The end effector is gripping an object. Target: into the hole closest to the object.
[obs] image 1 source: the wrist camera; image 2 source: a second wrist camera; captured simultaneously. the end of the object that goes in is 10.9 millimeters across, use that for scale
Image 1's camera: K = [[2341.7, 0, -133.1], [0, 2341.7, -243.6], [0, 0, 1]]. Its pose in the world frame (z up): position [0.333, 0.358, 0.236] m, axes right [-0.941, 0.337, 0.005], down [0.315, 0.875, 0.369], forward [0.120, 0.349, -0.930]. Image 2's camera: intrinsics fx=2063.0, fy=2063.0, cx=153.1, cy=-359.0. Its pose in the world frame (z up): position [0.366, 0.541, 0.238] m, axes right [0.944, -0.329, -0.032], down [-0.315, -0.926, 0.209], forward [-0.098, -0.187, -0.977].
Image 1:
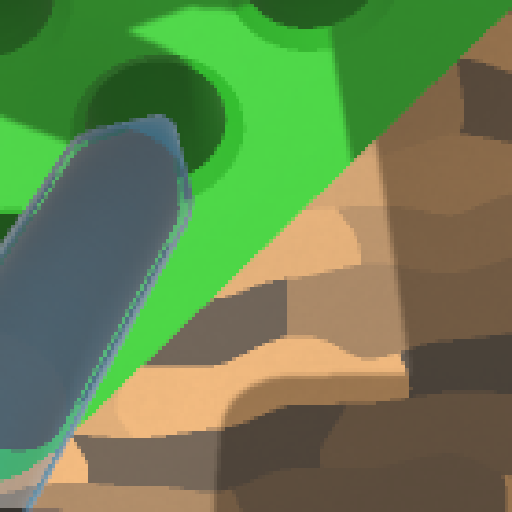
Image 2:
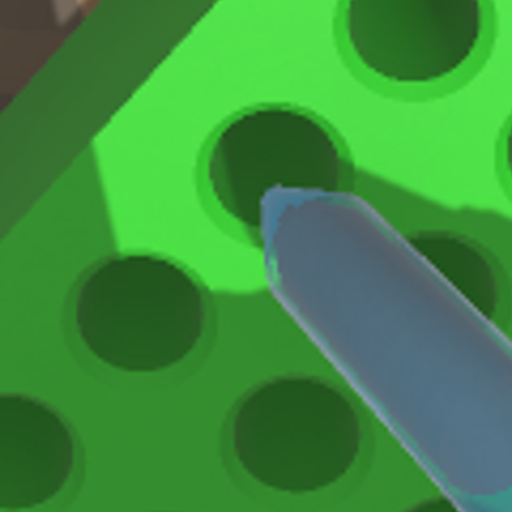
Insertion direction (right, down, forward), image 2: [0.03, -0.21, 0.98]
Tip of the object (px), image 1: (160, 129)
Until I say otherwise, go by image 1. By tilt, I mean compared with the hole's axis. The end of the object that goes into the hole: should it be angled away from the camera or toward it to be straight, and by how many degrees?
Toward the camera, 6°
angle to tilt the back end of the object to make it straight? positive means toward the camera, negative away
-6°
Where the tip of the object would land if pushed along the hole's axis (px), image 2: (274, 190)
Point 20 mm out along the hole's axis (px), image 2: (281, 293)
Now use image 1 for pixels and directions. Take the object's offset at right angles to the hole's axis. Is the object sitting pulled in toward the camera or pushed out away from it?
Pulled in toward the camera, 1.3 mm.
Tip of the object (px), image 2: (275, 201)
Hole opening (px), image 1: (157, 130)
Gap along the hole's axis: 2.0 mm
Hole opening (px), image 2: (274, 176)
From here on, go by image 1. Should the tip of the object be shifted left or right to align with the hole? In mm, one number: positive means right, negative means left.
-0.3
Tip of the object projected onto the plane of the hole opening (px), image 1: (157, 117)
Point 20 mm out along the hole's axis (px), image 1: (189, 270)
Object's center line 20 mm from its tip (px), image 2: (382, 314)
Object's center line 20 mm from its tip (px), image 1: (82, 257)
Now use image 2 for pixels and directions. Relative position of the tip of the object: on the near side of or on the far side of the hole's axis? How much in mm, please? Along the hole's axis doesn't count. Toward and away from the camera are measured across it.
1.3 mm to the far side
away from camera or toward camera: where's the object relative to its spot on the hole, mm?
away from camera, 1.3 mm
